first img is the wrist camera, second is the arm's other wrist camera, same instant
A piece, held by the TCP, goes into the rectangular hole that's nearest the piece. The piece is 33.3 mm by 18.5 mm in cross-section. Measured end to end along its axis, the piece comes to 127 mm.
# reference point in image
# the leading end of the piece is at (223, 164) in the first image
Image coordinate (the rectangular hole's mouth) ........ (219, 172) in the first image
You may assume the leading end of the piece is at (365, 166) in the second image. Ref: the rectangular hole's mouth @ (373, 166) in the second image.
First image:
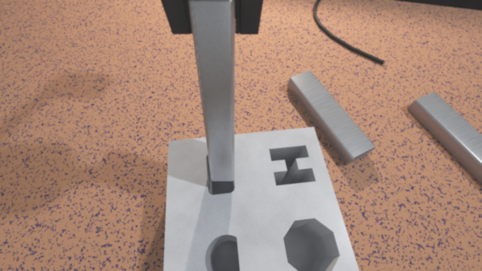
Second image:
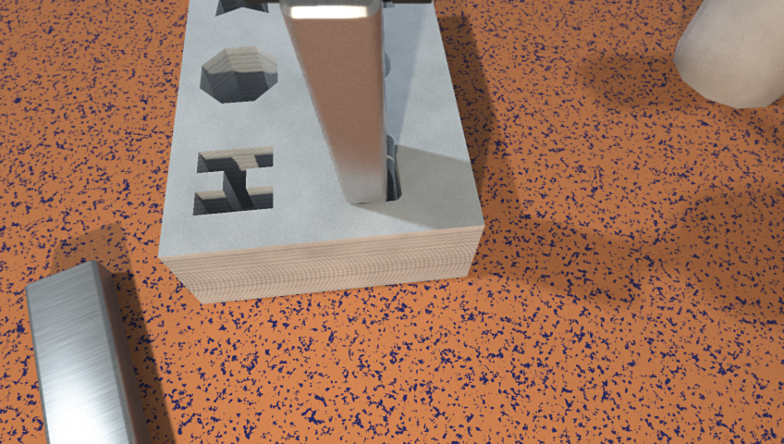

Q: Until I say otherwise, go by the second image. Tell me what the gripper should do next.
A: Tilt the piece's rear end 15.5° away from the camera, pivoting on its tip. Turn it 5.9° counterclockwise, as seen from its rear end. Move the piece 3.5 mm right and 4.0 mm away from the camera. Then guide it straight in.
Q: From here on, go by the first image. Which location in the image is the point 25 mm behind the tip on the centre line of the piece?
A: (222, 144)
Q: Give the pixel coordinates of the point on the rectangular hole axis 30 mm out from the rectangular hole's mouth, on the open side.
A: (217, 157)
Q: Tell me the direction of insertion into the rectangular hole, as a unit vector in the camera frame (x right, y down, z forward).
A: [-0.01, 0.48, 0.87]
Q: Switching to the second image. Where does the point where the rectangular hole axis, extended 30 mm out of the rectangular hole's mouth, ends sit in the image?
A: (372, 122)
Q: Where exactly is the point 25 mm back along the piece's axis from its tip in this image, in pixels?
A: (362, 144)
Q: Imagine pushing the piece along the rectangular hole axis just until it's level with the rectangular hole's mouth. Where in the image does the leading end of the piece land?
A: (366, 174)
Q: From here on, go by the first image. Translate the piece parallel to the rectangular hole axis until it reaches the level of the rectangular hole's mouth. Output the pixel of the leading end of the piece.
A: (223, 167)
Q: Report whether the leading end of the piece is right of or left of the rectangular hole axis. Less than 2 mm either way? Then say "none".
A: Right
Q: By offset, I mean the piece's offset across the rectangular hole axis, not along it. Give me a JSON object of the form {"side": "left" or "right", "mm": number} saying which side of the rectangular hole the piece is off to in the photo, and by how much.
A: {"side": "right", "mm": 4.0}
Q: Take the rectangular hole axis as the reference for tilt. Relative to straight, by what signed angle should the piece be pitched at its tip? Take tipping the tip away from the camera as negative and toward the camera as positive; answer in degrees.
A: -15.1°
